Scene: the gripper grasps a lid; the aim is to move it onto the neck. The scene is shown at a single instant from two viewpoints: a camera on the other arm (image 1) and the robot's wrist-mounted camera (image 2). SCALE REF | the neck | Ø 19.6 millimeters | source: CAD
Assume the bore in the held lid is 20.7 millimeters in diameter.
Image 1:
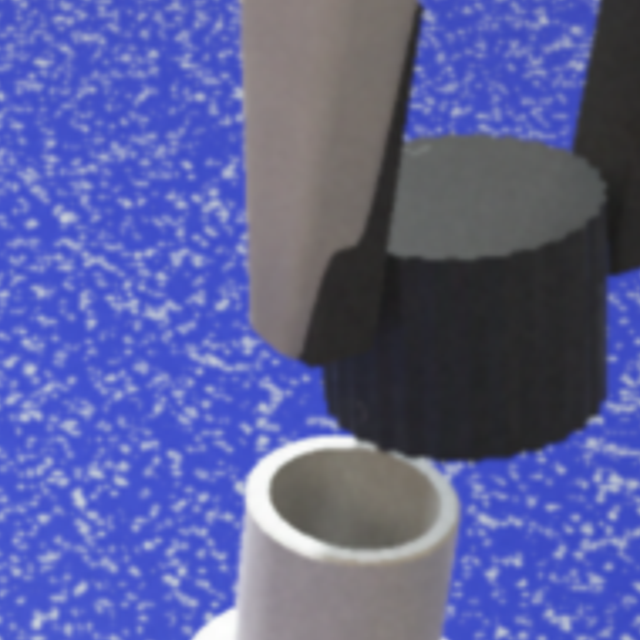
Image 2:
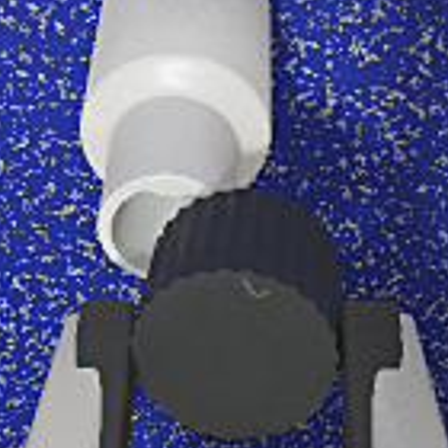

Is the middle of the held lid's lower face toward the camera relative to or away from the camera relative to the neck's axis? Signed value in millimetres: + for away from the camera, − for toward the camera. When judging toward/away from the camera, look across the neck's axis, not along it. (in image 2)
-1
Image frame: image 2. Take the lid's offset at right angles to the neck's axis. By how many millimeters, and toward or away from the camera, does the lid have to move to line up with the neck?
1 mm away from the camera.
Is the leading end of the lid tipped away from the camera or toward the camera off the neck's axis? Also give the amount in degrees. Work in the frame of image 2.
away, 8 degrees
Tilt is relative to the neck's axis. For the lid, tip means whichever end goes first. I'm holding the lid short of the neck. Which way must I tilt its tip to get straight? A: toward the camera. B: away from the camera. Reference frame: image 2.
A
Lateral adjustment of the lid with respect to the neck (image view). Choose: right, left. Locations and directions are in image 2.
Left
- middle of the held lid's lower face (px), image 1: (464, 390)
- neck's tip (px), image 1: (354, 496)
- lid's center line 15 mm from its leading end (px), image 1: (460, 243)
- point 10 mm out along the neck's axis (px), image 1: (365, 407)
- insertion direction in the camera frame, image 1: [-0.05, 0.83, 0.56]
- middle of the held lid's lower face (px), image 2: (246, 271)
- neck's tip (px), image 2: (166, 232)
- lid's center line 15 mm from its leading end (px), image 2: (236, 335)
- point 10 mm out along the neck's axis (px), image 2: (162, 279)
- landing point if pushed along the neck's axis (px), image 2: (247, 232)
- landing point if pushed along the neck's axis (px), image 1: (453, 464)
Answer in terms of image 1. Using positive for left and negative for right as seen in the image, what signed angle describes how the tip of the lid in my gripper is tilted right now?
-9°
